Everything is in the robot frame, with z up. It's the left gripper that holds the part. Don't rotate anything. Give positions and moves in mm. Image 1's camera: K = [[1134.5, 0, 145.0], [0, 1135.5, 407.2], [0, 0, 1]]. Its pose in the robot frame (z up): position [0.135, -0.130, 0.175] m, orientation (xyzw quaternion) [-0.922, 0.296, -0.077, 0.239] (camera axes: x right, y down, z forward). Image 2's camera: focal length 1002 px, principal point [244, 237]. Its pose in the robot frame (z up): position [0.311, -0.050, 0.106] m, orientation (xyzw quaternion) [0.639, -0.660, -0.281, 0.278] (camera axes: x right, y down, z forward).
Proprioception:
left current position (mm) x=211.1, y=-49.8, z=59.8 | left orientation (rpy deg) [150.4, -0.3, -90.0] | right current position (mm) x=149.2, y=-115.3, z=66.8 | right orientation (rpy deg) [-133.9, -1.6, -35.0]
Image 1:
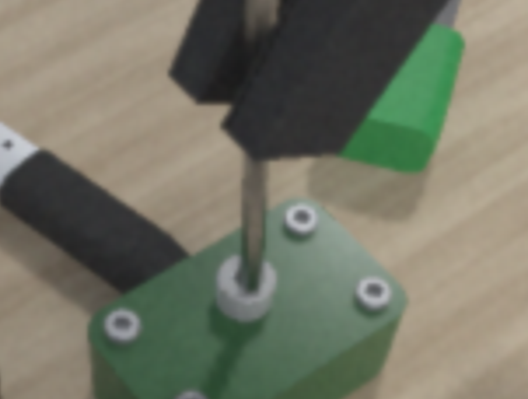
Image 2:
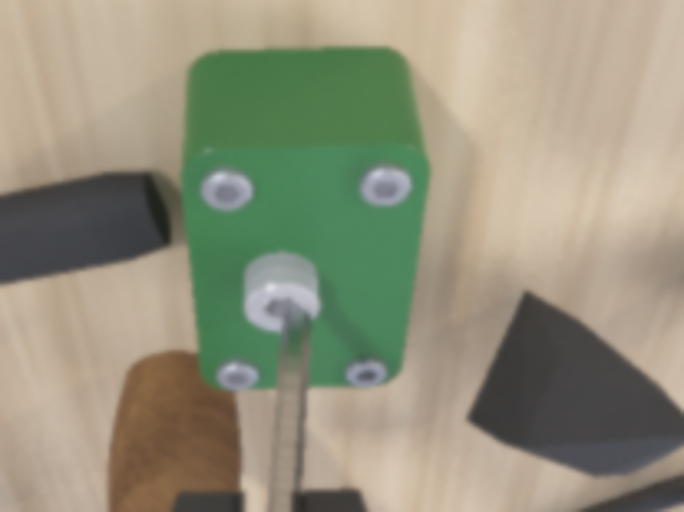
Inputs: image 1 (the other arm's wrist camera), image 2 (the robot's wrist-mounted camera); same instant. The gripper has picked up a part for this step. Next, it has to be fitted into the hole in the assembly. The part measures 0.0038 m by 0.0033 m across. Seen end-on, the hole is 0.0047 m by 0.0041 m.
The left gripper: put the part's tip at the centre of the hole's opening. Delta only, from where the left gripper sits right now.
x=0.7, y=2.0, z=-0.3
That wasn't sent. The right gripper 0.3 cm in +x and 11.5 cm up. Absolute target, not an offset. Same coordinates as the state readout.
x=152.2, y=-115.3, z=181.8
